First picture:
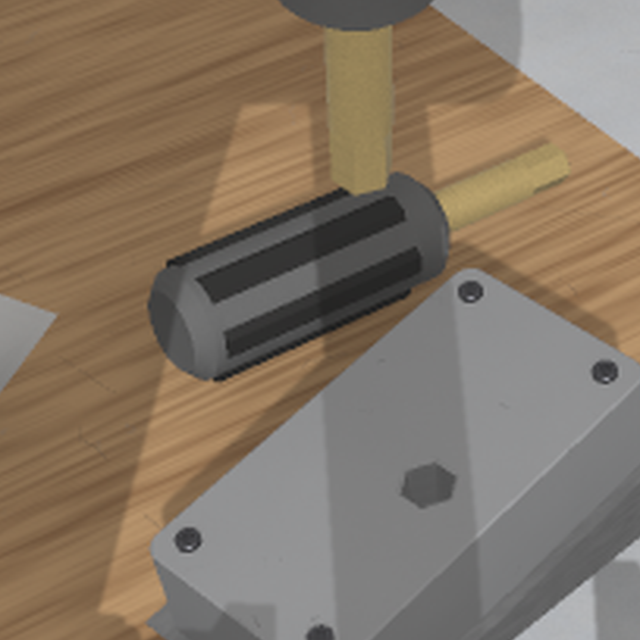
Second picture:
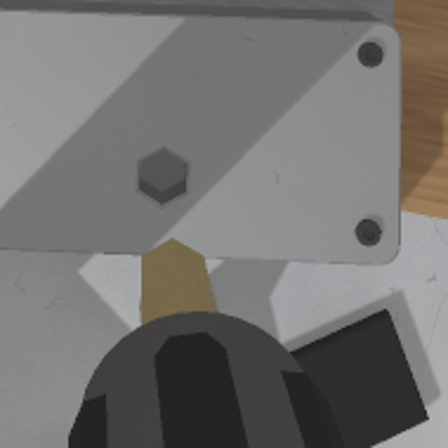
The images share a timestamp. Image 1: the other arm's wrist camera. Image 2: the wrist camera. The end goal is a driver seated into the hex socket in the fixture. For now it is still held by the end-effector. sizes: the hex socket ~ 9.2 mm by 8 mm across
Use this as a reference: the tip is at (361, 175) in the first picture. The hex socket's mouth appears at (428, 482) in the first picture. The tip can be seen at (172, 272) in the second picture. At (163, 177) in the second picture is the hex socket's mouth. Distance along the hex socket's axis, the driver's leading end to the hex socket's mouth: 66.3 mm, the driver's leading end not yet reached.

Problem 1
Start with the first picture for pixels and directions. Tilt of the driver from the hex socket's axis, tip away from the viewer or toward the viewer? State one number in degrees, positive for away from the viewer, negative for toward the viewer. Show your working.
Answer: If it were straight, the driver would be seen about 46° from end-on
It's seen about 44° from end-on
Its tail end leans 46 - 44 = 2° toward the viewer, so its tip points away from the viewer
Final answer: 2
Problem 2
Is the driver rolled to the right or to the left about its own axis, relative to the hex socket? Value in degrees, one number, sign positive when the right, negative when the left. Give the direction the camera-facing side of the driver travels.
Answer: 2
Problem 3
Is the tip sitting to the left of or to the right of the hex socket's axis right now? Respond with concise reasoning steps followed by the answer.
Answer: Tip at (361, 175), hex socket at (428, 482)
Gap along the axis ≈ 66.3 mm
Pushed straight in, it lands at (413, 474)
Its miss has a component of 12.9 px to the left
Scale that way ≈ 6.35 px/mm
Offset = 12.9 / 6.35 = 2.0 mm
Final answer: Left
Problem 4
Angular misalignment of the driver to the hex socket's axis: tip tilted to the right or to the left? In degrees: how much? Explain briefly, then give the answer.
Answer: Tip at (361, 175)
30 mm back along its center line: (357, 8)
If it were straight, that would be at (331, 3)
The difference has a component of 24.6 px to the right
At about 8.05 px/mm, that's 24.6 / 8.05 = 3.1 mm
Its tail end leans asin(3.1 / 30) = 6° that way, so its tip points to the left
Final answer: Left, 6°
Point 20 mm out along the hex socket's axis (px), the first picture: (414, 402)
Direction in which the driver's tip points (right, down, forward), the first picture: [0.02, 0.62, 0.78]
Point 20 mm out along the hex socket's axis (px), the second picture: (165, 205)
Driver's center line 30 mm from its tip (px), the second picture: (192, 396)
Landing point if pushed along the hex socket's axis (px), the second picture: (162, 159)
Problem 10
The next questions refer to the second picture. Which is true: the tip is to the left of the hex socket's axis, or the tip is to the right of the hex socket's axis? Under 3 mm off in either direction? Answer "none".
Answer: none
